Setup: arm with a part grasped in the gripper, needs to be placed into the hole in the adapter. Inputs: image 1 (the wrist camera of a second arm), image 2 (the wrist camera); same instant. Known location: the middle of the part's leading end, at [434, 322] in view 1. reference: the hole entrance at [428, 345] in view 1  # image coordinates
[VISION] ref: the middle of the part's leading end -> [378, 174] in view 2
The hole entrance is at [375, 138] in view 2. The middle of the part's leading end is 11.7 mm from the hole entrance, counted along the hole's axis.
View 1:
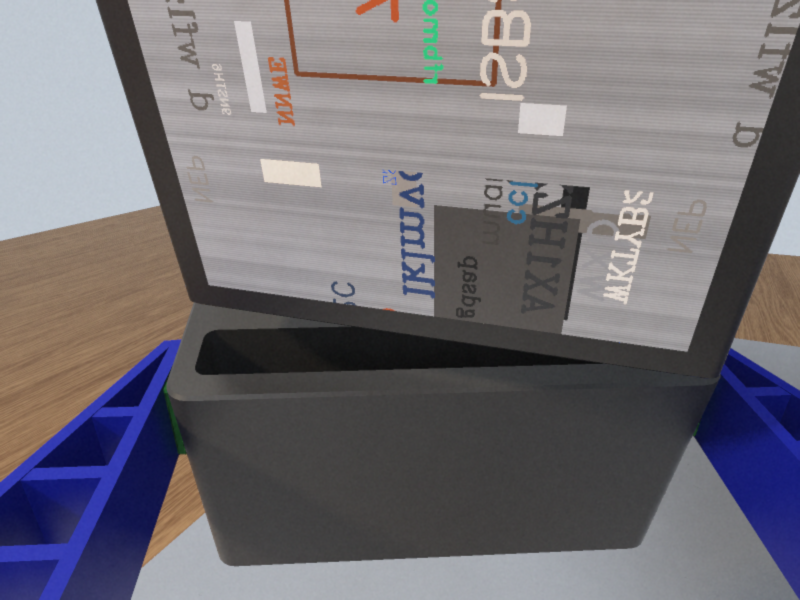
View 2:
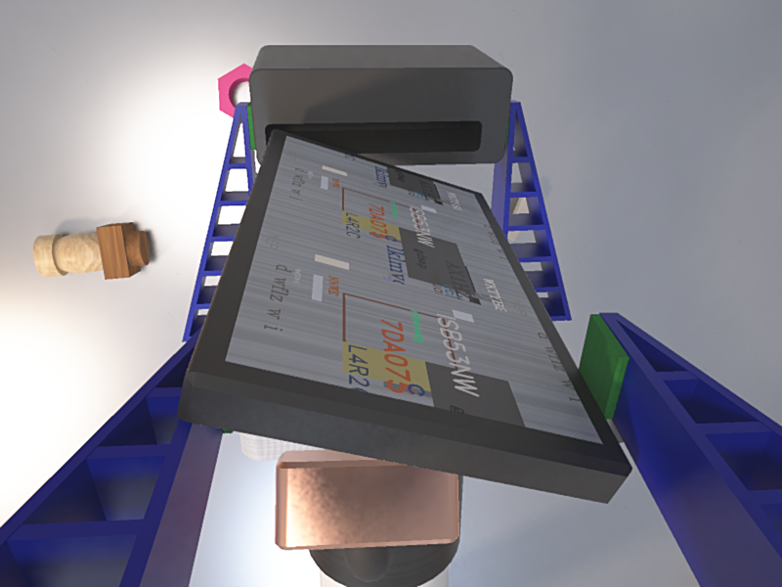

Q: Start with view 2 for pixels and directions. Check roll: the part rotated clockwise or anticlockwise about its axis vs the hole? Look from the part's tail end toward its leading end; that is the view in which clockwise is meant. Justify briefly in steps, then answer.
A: Across its leading end, its midline runs from [274, 142] to [474, 203]
Matched to the hole, that would run from [271, 175] to [482, 173]
So it's rolled about 18° clockwise
Answer: clockwise
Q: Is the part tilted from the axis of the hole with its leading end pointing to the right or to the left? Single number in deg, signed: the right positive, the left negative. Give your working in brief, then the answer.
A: Leading end at [378, 174]
50 mm back along its center line: [388, 242]
If it were straight, that would be at [399, 242]
The difference has a component of 9.7 px to the left
At about 4.01 px/mm, that's 9.7 / 4.01 = 2.4 mm
Its tail end leans asin(2.4 / 50) = 3° that way, so its leading end points to the right
Answer: 3
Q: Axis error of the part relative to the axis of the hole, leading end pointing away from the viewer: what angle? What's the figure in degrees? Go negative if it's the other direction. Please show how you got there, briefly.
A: Leading end at [378, 174]
50 mm back along its center line: [388, 242]
If it were straight, that would be at [399, 242]
The difference has a component of 3.2 px toward the viewer
At about 3.59 px/mm, that's 3.2 / 3.59 = 0.9 mm
Its tail end leans asin(0.9 / 50) = 1° that way, so its leading end points away from the viewer
Answer: 1
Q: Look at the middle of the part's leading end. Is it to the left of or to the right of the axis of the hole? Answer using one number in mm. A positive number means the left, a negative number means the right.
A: 2.9
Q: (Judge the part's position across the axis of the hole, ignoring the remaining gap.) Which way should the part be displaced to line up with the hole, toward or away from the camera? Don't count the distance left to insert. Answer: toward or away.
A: toward
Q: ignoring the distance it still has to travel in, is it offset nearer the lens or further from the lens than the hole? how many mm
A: further from the lens, 7.7 mm
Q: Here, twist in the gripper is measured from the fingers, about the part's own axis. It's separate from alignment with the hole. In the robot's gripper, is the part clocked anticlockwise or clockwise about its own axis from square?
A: clockwise
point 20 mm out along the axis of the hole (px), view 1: [434, 238]
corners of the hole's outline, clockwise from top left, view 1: [205, 330], [636, 319], [660, 362], [192, 375]
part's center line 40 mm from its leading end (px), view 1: [433, 5]
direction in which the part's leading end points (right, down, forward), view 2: [-0.07, -0.51, 0.86]
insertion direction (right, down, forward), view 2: [-0.12, -0.51, 0.85]
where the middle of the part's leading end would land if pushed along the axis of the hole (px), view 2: [374, 162]
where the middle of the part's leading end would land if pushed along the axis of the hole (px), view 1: [430, 383]
